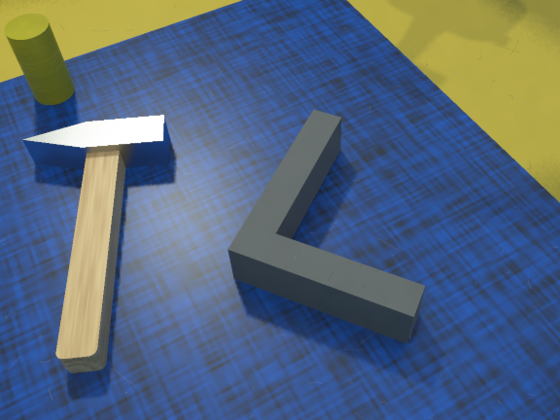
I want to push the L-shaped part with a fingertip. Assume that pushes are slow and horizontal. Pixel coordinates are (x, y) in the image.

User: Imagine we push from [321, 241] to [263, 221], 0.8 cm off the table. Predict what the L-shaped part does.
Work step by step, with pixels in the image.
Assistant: In the image, it goes mostly left.
The center of mass is at [310, 231]. Projected to the push's height, it's at [310, 239].
The push's line passes through the center of mass.
Pushing left, through the center of mass, slides it with almost no turn.
Answer: It slides along with almost no turn.
